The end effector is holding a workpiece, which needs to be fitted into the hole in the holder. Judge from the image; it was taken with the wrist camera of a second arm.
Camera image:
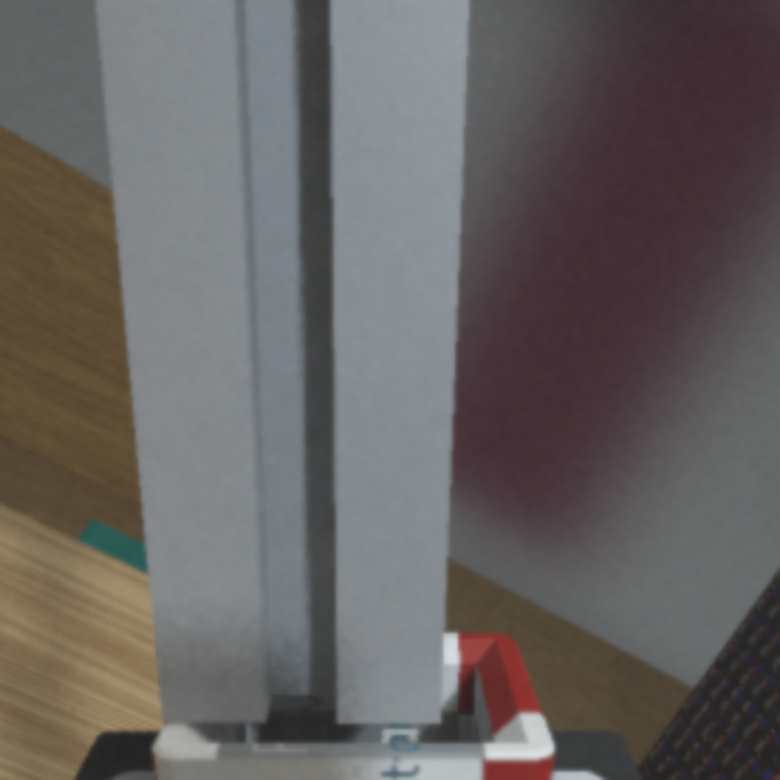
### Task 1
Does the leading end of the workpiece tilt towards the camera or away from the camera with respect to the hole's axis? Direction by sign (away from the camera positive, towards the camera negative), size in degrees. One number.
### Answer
0

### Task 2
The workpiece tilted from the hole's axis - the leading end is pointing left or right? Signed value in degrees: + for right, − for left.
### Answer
-1

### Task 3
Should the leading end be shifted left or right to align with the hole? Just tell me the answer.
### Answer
Right

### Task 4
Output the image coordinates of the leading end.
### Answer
(309,675)

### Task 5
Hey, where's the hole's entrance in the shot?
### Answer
(356,684)

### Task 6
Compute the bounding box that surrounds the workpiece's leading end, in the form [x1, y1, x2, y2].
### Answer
[162, 636, 440, 724]

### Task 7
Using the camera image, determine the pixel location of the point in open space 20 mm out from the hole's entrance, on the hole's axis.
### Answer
(353,413)

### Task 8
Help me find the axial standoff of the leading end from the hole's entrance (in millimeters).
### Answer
0 mm

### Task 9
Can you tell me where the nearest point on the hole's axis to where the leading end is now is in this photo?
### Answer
(356,680)

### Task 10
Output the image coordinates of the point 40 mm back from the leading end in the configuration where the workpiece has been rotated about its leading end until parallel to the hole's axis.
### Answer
(289,63)
